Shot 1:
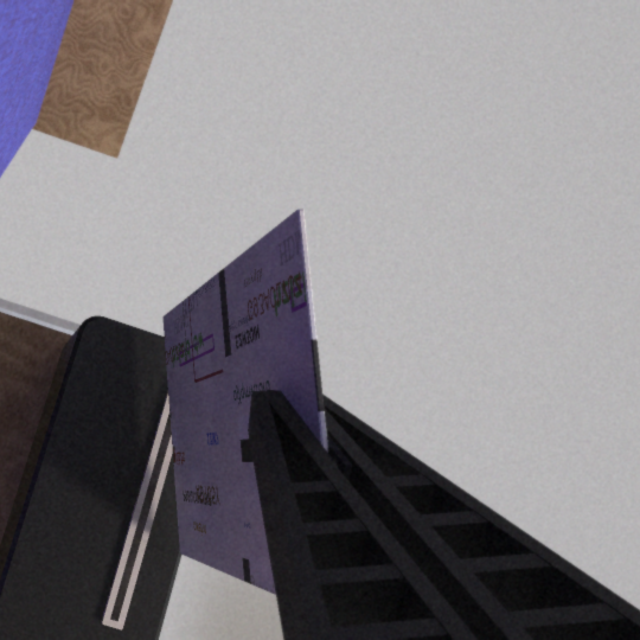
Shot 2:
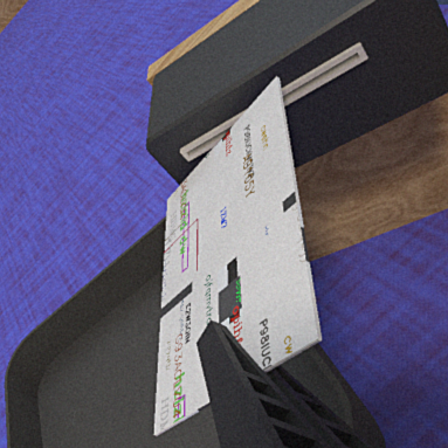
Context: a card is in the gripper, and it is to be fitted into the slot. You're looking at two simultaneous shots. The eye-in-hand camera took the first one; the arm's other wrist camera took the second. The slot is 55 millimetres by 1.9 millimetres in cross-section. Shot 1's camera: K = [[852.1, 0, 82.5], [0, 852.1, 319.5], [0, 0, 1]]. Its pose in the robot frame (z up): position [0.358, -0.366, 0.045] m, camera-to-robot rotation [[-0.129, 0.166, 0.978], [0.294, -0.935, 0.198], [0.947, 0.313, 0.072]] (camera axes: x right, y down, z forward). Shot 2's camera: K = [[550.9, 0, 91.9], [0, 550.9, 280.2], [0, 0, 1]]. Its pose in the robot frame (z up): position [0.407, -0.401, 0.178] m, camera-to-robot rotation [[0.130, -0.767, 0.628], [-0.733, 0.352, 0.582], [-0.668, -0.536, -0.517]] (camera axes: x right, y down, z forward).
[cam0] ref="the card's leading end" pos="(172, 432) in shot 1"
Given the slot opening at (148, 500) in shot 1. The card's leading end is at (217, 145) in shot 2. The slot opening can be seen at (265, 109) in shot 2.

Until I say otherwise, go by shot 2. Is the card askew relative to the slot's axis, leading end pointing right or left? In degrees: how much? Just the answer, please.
0°

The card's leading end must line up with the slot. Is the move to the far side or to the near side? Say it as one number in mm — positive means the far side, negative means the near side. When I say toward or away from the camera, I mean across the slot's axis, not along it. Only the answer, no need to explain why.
-7.3

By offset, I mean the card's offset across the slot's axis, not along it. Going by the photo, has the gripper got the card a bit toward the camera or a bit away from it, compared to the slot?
A bit away from the camera, 7.3 mm.

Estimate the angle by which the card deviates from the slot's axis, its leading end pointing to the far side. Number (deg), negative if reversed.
0

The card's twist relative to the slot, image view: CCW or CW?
CCW

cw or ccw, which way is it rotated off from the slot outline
ccw
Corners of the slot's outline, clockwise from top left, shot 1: (176, 388), (183, 390), (118, 619), (110, 617)
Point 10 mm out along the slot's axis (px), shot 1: (157, 502)
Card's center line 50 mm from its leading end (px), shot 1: (238, 421)
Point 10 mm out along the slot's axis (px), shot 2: (267, 129)
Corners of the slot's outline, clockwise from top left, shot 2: (187, 151), (355, 53), (358, 58), (190, 155)
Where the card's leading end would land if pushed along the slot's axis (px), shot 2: (216, 136)
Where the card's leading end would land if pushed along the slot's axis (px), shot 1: (168, 433)
